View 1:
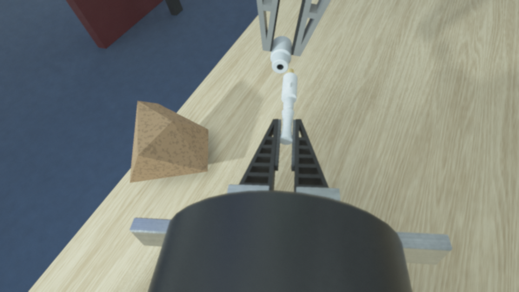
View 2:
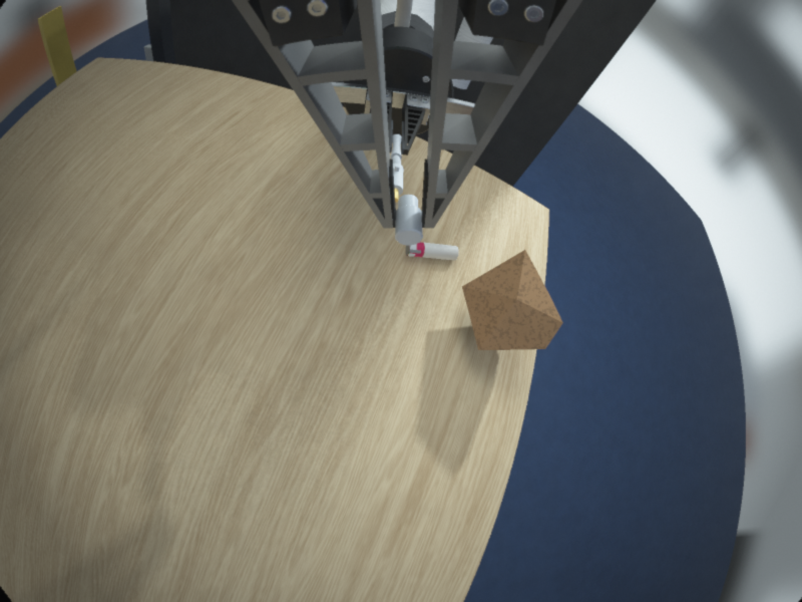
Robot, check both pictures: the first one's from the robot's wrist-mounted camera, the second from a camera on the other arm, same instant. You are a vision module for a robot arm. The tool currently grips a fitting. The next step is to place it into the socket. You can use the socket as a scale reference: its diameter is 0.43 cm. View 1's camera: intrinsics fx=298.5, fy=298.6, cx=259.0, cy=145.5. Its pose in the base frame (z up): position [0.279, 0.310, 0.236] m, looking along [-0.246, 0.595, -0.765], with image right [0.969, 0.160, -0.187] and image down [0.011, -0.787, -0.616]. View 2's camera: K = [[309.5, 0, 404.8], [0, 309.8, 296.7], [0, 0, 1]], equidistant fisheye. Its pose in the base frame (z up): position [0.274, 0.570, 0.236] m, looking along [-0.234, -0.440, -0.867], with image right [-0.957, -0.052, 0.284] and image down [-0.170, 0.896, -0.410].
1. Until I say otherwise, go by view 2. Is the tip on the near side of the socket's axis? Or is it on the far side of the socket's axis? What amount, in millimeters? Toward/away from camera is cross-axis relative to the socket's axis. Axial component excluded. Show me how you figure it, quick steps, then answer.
View 2: tip at (394, 200), socket at (408, 200)
View 1: tip at (290, 70), socket at (280, 67)
Let g be the gap along the axis, d the offset away from view 2's camera, and s the offset to the right in view 2
s ≈ -6.8 mm
In view 2 it looks 0.3 mm out along the axis: 0.73 g - 0.68 d - 0.02 s = 0.3
In view 1 it looks 1.7 mm out along the axis: 0.6 g + 0.79 d - 0.06 s = 1.7
Solving: g = 1.0 mm, d = 0.9 mm
=> 0.9 mm to the far side
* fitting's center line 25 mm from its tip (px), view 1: (288, 99)
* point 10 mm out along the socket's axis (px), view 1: (279, 77)
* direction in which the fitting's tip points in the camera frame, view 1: [0.11, -0.78, 0.61]
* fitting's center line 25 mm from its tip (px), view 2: (395, 168)
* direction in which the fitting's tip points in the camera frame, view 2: [0.00, 0.91, -0.42]
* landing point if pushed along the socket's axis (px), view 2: (394, 201)
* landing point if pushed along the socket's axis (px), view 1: (290, 69)
